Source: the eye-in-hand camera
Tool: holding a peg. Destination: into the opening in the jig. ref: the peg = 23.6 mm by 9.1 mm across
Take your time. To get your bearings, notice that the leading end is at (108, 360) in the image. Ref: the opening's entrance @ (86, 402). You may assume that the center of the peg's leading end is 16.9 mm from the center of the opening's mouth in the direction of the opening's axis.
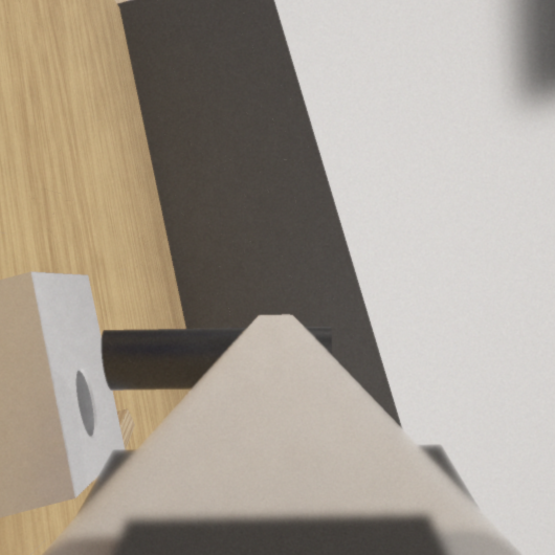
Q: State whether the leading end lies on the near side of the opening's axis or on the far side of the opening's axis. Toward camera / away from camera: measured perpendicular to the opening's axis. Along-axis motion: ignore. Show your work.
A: Leading end at (108, 360), opening at (86, 402)
Gap along the axis ≈ 16.9 mm
Pushed straight in, it lands at (61, 373)
Its miss has a component of 21.2 px to the near side
Scale that way ≈ 1.59 px/mm
Offset = 21.2 / 1.59 = 13.3 mm
Answer: Near side
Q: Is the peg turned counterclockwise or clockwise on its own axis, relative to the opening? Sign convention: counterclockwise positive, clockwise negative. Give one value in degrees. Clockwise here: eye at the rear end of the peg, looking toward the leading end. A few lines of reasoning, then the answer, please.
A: Across its leading end, its midline runs from (103, 331) to (113, 388)
Matched to the opening, that would run from (109, 327) to (107, 395)
So it's rolled about 25° counterclockwise
Answer: 25
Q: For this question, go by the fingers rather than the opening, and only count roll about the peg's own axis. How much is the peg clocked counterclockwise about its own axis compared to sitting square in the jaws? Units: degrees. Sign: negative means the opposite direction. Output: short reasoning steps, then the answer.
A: Across its leading end, its midline runs from (103, 331) to (113, 388)
Square in the fingers, that would run from (105, 329) to (111, 391)
So it's rolled about 8° counterclockwise
Answer: 8
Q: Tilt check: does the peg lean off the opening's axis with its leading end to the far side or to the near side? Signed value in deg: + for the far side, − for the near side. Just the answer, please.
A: -4
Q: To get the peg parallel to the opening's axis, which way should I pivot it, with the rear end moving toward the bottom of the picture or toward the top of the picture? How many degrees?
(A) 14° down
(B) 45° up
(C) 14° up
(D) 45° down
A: C
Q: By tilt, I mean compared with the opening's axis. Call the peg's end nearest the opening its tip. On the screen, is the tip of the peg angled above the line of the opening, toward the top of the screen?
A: Yes
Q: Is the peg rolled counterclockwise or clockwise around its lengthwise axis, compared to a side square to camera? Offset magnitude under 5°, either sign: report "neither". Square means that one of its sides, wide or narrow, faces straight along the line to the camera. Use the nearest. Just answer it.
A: Counterclockwise
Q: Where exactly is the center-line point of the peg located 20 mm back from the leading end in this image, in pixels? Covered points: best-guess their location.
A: (166, 359)
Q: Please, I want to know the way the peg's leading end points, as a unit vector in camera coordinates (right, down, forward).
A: [-1.00, 0.01, -0.01]
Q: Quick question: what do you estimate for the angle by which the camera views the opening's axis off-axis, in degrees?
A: 61°
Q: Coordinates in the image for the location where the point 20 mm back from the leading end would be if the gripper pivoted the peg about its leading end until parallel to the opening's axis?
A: (164, 346)
